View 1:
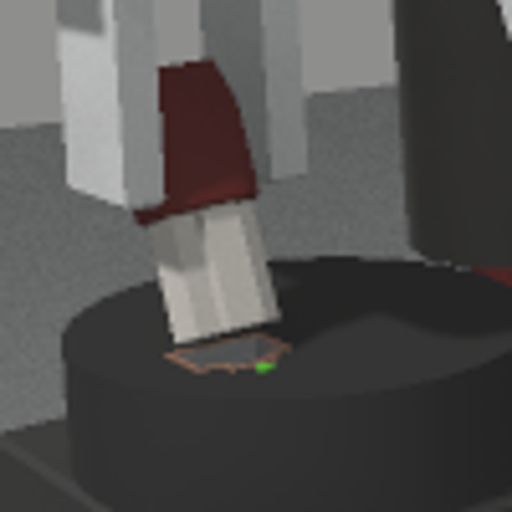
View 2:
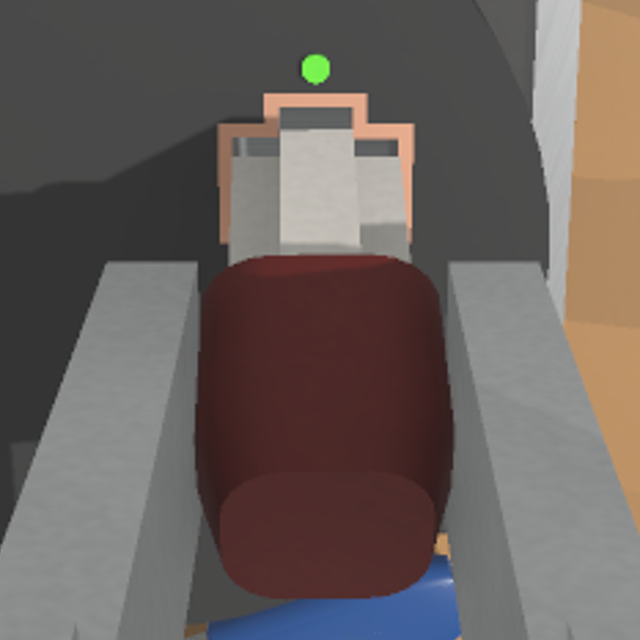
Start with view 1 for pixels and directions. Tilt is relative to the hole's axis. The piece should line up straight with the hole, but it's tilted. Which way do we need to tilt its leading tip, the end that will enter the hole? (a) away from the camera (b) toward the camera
a
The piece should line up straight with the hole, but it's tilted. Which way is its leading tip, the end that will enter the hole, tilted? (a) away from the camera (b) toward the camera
b
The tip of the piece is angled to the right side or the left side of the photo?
It is angled to the right side.
